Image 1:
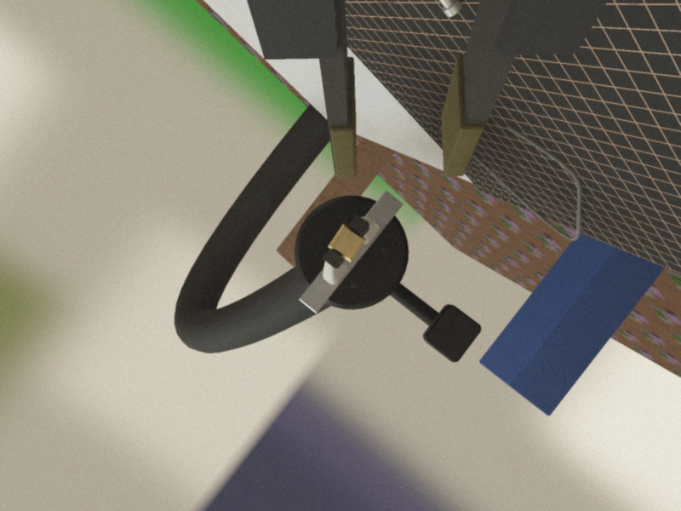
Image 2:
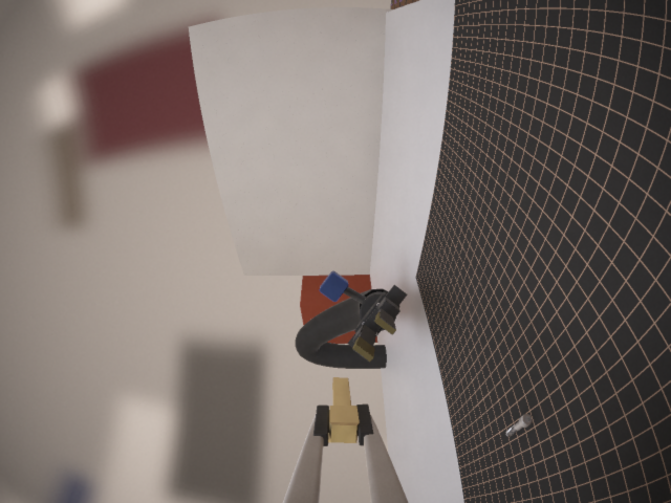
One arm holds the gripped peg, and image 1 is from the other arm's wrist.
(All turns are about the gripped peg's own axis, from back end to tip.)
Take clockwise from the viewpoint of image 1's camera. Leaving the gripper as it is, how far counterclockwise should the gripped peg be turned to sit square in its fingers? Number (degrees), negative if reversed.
-4.3

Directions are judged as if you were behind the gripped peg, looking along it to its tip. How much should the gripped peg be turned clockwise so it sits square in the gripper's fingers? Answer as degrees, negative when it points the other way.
-4.3

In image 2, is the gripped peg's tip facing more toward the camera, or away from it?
Away
